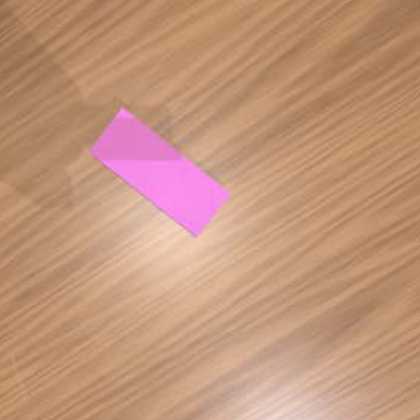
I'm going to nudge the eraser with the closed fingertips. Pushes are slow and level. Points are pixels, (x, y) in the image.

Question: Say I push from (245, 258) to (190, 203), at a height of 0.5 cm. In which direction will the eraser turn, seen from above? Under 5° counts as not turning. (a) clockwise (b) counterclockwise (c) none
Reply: c
